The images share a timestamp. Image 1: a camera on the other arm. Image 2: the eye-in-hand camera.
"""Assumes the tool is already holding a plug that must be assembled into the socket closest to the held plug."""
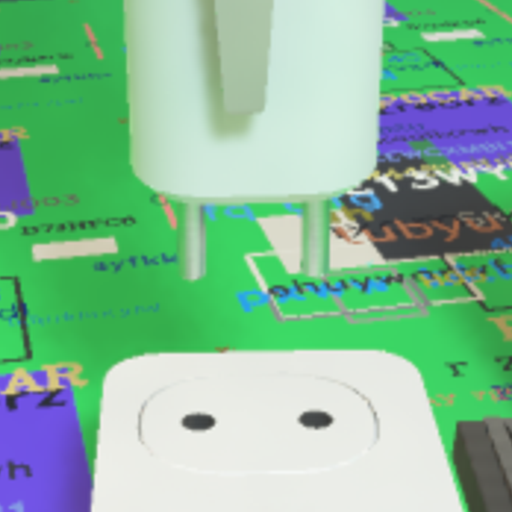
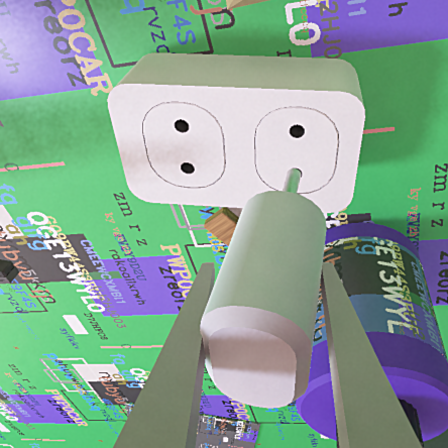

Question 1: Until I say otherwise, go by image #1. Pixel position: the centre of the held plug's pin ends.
[253, 273]
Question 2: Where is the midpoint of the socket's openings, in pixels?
[256, 420]
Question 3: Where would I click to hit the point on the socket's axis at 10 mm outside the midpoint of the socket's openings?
[256, 366]
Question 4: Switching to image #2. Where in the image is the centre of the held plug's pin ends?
[293, 197]
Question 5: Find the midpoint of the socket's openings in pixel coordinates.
[295, 153]
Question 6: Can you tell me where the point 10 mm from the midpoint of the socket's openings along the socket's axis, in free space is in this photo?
[294, 168]
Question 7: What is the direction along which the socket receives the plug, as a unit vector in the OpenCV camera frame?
[0.09, -0.59, 0.80]
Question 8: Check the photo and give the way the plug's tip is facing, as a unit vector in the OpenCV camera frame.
[0.19, -0.58, 0.79]
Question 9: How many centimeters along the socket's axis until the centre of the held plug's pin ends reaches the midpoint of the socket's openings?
2.65 cm
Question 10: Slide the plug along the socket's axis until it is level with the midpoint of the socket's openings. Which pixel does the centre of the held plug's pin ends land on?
[295, 152]
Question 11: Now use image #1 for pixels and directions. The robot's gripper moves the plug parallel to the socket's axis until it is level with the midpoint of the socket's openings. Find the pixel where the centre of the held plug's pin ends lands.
[254, 420]
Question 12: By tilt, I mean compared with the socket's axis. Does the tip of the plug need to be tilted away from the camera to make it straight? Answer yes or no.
no
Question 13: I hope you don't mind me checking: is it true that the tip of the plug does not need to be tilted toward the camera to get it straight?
No
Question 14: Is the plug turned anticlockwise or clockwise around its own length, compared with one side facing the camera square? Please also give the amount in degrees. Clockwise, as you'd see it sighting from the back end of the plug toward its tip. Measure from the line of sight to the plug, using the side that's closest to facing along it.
Anticlockwise, 2.7°
